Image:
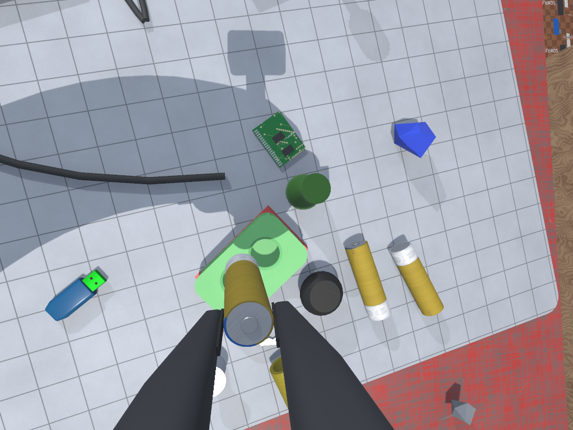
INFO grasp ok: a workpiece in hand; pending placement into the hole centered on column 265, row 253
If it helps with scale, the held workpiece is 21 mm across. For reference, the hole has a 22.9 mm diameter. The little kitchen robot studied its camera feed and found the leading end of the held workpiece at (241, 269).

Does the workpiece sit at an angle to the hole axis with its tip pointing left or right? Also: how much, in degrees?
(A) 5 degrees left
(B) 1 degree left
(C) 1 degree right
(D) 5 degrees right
A
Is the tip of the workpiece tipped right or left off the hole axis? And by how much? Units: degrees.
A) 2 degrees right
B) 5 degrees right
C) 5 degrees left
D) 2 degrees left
C
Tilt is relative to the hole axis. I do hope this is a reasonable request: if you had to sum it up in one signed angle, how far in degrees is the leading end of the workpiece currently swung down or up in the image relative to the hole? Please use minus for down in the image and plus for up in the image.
+3°
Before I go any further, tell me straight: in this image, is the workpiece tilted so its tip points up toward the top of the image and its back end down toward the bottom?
Yes
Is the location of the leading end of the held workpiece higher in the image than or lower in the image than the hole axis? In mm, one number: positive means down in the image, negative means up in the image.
-0.5
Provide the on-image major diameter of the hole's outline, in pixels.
29 px
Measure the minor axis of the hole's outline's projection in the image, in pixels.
28 px
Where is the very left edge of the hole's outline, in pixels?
(250, 253)
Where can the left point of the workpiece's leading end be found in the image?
(225, 270)
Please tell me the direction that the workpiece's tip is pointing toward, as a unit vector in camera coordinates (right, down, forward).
[-0.18, -0.15, 0.97]
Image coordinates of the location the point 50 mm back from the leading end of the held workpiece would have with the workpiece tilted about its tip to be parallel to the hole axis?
(237, 297)
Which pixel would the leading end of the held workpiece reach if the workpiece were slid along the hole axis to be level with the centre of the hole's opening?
(244, 253)
